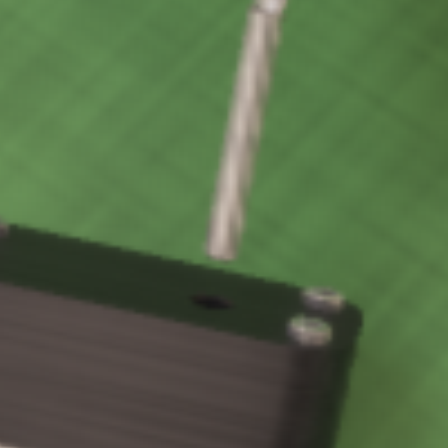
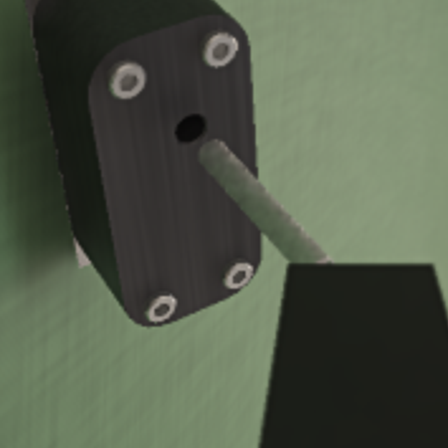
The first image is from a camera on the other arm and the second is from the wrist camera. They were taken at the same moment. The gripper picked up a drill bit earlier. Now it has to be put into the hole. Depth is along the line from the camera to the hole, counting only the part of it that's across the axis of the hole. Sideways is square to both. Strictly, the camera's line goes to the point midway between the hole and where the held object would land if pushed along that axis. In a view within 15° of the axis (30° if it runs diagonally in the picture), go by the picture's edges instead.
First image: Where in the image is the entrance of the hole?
(212, 302)
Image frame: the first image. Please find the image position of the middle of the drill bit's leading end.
(220, 256)
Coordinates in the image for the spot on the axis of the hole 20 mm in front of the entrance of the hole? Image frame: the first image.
(242, 144)
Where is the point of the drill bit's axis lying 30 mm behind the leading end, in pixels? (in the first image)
(266, 12)
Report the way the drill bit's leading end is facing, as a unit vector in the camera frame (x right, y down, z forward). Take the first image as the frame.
[-0.16, 0.91, 0.37]
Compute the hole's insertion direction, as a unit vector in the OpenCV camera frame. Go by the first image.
[-0.16, 0.91, 0.37]
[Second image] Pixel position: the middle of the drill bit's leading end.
(210, 151)
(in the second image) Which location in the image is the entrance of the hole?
(191, 130)
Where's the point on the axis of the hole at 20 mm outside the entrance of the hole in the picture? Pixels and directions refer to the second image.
(258, 204)
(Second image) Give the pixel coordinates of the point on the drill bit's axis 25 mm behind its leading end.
(300, 249)
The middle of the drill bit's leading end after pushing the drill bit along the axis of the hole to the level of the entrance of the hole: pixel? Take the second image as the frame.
(191, 130)
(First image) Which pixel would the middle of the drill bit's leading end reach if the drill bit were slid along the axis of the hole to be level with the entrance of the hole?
(211, 302)
